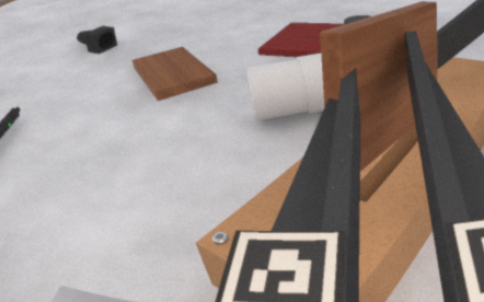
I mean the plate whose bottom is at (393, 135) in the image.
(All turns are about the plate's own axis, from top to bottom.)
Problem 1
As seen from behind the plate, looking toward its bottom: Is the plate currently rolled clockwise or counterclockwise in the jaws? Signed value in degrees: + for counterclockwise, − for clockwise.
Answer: -27.3
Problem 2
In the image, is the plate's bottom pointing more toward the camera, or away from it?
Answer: Away
